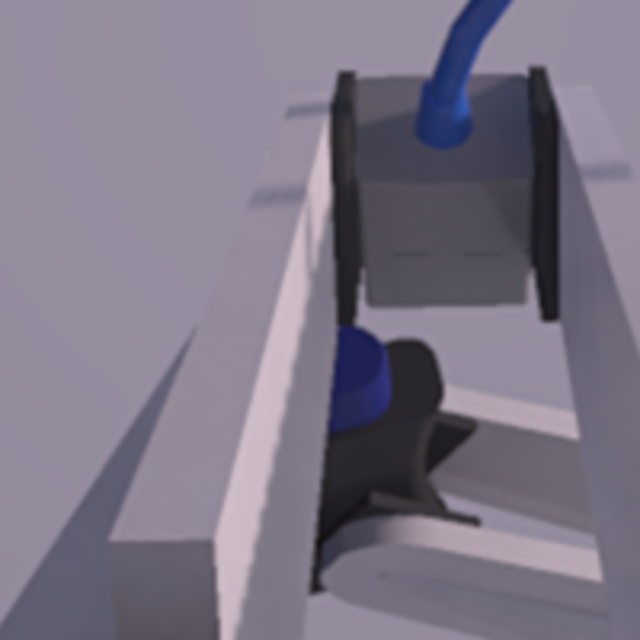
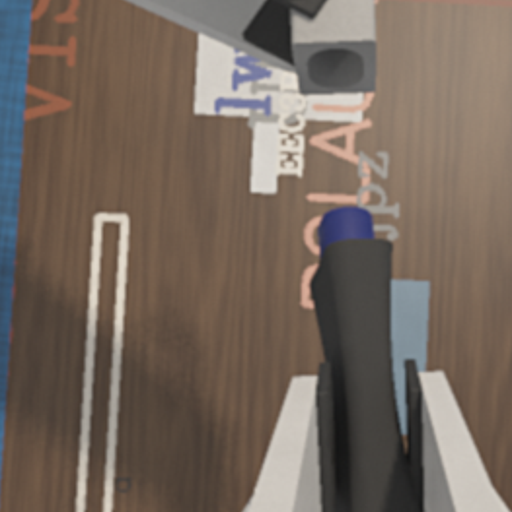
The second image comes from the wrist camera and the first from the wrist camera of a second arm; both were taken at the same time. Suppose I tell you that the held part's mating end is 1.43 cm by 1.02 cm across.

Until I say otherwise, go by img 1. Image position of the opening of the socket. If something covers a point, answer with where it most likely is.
(446, 253)
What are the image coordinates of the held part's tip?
(332, 361)
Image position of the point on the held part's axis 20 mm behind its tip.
(344, 428)
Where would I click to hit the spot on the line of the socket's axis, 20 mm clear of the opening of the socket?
(448, 342)
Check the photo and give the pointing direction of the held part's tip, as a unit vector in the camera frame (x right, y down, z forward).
[-0.05, -0.65, -0.76]
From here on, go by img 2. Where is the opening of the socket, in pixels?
(335, 69)
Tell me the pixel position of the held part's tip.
(344, 220)
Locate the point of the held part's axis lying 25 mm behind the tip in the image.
(356, 341)
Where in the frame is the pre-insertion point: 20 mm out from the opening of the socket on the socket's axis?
(338, 166)
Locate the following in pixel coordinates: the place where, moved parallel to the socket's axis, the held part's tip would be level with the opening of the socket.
(340, 107)
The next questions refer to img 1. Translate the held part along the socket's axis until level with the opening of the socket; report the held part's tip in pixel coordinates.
(319, 253)
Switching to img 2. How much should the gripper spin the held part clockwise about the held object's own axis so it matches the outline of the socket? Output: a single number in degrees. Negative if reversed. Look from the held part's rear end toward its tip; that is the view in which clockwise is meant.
-13
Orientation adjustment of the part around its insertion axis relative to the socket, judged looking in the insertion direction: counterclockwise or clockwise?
counterclockwise
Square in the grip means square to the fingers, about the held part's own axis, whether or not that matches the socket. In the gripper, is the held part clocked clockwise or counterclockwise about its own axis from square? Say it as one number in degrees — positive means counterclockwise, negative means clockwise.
-13
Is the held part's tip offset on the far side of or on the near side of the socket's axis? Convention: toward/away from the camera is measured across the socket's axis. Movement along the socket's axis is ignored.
Far side
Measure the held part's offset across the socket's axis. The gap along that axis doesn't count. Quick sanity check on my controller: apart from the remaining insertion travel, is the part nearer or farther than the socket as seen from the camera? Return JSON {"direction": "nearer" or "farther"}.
{"direction": "farther"}
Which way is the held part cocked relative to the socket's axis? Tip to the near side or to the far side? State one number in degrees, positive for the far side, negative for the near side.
1
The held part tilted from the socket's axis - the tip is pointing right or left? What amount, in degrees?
3° left
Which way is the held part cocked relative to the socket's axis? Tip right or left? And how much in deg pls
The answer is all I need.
3° left
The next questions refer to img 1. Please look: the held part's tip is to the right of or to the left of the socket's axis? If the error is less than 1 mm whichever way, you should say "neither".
Left
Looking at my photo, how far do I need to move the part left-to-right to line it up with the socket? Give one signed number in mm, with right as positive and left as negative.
+15.2 mm
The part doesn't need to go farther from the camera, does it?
No, it doesn't.
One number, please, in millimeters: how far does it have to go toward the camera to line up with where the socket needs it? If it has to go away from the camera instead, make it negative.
+1.4 mm
